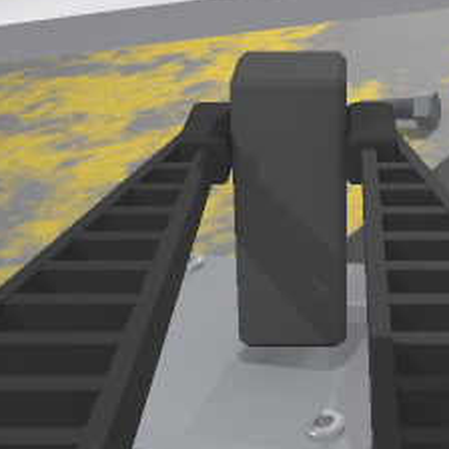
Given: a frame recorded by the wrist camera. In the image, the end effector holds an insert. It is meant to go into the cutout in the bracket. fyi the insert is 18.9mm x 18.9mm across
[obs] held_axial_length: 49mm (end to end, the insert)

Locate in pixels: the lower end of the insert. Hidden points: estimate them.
(294, 321)

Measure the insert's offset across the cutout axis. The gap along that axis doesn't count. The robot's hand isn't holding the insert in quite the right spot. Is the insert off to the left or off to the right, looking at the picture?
It's off to the left.

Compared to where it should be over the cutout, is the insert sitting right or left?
left

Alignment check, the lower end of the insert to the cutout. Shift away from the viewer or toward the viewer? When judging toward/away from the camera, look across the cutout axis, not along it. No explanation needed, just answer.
Away

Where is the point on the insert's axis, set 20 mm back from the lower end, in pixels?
(292, 222)

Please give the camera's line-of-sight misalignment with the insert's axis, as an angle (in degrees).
59.2°

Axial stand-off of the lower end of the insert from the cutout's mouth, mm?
5 mm

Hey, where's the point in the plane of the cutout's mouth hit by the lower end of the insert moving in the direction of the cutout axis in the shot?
(299, 343)

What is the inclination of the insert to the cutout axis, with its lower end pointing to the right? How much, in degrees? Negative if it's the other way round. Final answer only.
-9.7

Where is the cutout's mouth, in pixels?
(309, 331)

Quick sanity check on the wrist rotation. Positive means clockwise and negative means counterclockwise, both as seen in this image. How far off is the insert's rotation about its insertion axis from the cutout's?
-23.2°

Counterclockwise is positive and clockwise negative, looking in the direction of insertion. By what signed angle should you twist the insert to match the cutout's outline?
-23.2°

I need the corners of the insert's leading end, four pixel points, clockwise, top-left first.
(253, 299), (339, 299), (339, 346), (245, 346)

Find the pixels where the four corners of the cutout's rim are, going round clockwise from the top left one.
(284, 297), (382, 304), (339, 370), (233, 359)

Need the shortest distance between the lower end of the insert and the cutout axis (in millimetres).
4 mm
